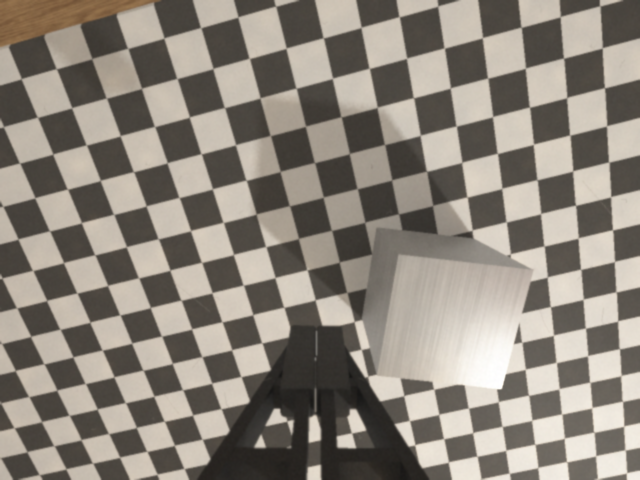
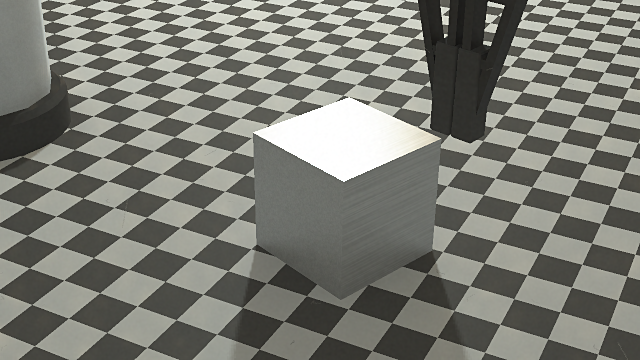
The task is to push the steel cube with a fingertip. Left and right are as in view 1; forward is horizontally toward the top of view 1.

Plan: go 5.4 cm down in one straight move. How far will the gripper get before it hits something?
All the way
